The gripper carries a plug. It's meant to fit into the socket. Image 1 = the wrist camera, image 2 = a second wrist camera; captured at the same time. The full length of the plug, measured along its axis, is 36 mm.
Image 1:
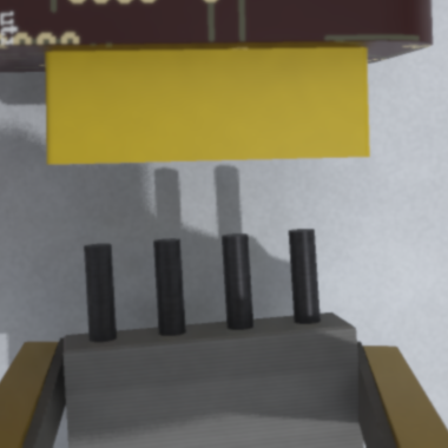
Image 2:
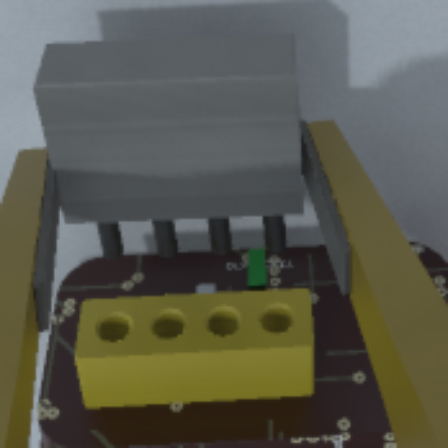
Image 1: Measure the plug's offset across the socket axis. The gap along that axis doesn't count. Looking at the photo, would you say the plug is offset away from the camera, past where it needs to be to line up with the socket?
Yes
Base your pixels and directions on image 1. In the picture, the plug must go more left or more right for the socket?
More right
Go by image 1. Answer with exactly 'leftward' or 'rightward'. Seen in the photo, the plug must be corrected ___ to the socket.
rightward
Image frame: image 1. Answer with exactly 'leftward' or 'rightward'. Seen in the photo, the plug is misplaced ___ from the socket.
leftward
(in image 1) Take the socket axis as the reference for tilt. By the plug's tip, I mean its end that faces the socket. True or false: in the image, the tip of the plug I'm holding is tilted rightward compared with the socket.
False
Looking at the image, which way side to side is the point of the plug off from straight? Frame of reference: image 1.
Left
